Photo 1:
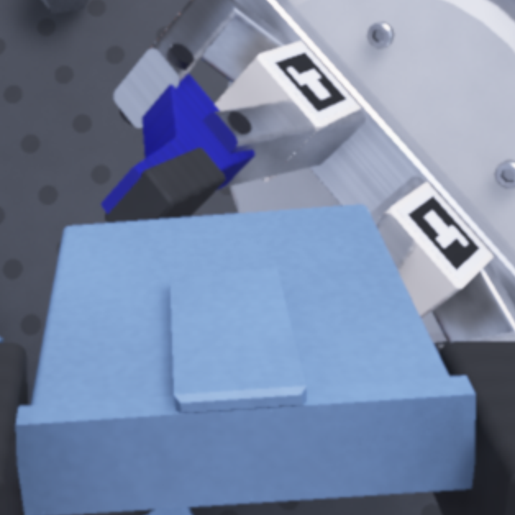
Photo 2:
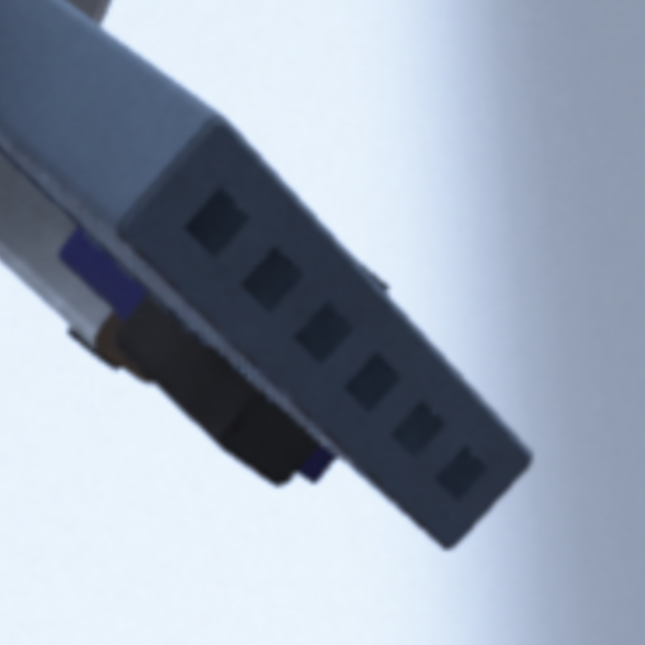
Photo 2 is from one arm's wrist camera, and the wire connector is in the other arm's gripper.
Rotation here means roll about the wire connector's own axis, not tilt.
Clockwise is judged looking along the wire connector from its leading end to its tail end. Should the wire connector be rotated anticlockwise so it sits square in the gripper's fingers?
yes
